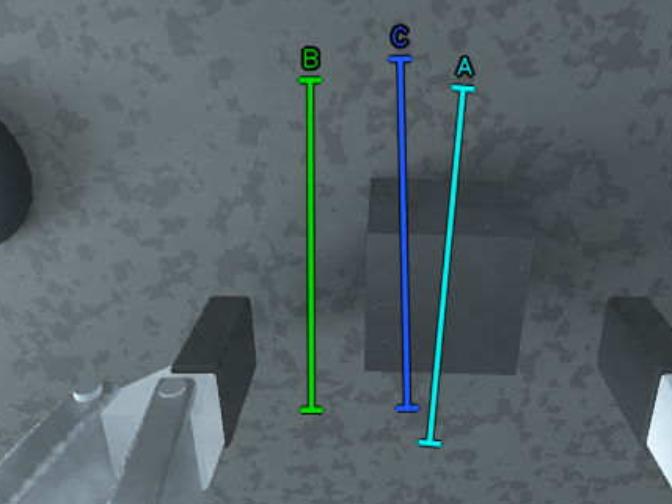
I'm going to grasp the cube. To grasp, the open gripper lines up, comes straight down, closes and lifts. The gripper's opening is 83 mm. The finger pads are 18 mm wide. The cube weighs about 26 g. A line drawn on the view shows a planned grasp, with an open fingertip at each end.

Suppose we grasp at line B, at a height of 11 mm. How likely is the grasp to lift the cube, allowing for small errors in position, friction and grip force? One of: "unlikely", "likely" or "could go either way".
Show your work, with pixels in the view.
Open fingertips: (311, 409) and (310, 80)
Way in: clear.
Between the pads: nothing. They close 4 mm to the side of it.
Answer: unlikely
